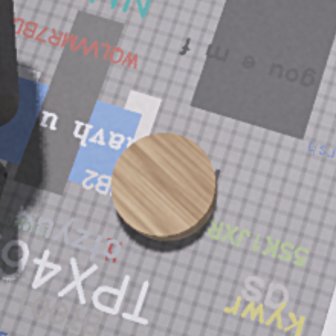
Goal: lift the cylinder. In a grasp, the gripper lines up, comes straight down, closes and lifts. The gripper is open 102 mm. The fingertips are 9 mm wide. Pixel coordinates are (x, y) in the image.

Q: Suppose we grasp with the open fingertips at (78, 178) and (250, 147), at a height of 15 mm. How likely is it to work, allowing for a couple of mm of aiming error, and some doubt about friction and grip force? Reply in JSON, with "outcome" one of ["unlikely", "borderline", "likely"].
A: {"outcome": "likely"}
